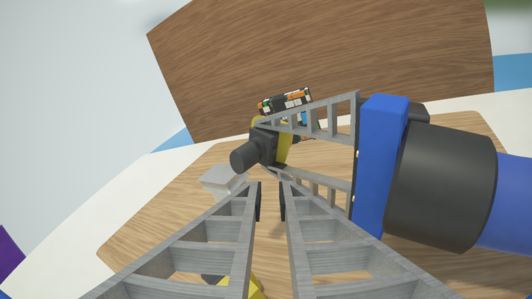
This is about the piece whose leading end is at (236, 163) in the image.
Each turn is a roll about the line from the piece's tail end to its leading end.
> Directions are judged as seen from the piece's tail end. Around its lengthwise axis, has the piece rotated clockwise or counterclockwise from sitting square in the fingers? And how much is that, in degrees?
counterclockwise, 15°
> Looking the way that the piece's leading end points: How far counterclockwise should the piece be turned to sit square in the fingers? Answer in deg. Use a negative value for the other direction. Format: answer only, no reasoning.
-15
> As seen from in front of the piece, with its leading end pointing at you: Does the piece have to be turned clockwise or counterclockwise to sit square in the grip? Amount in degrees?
counterclockwise, 15°
